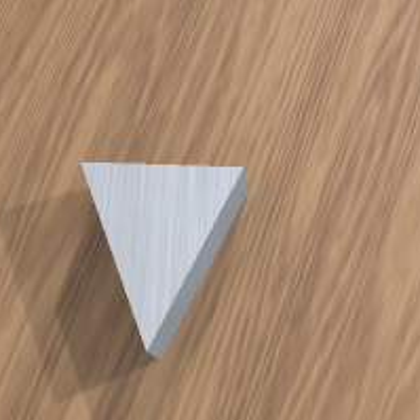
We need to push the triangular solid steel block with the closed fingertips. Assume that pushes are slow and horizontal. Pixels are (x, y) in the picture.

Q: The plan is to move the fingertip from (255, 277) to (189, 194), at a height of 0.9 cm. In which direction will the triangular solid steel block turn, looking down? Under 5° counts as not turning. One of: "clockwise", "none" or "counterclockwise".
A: counterclockwise
